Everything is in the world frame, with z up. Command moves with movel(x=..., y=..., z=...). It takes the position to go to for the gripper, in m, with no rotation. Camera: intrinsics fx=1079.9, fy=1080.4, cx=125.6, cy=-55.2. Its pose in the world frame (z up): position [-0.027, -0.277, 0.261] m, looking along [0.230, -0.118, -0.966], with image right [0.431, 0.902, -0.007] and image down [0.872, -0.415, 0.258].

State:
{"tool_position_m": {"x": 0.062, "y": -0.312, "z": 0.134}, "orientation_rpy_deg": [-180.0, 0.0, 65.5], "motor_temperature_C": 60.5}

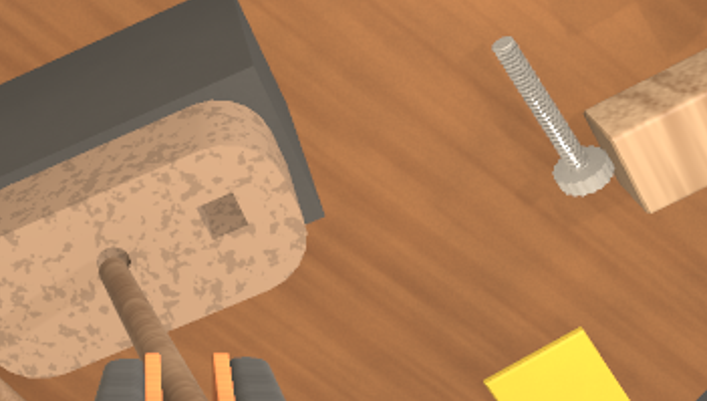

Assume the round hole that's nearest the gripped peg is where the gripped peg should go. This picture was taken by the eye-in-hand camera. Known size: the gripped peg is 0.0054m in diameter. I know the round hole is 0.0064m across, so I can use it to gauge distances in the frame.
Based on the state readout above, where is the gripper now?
{"x": 0.062, "y": -0.312, "z": 0.134}

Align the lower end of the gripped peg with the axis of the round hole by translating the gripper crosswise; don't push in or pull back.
movel(x=0.062, y=-0.312, z=0.134)
